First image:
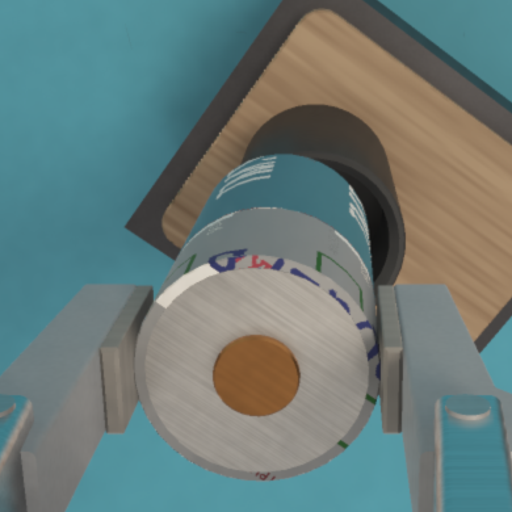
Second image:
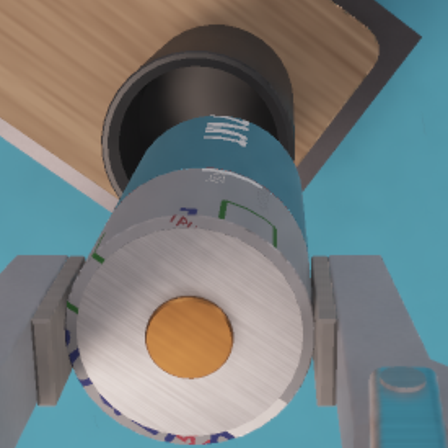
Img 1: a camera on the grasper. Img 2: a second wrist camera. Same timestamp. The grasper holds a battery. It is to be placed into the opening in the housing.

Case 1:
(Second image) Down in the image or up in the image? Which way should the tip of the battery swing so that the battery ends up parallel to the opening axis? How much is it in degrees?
down, 1°

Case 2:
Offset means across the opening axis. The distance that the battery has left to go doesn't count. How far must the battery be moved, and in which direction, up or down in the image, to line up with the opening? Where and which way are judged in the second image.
7 mm up
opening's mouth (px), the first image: (311, 243)
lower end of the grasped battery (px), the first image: (284, 235)
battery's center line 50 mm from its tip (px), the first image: (263, 339)
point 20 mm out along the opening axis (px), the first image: (309, 277)
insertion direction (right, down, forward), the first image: [-0.01, -0.30, 0.95]
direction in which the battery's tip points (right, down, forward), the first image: [0.00, -0.29, 0.96]
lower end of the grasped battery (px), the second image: (217, 198)
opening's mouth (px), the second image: (197, 148)
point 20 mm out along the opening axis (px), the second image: (187, 172)
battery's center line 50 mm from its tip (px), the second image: (196, 301)
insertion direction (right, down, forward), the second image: [0.01, -0.27, 0.96]
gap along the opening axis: 14 mm
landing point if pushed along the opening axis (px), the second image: (222, 179)
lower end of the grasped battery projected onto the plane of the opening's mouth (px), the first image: (287, 214)
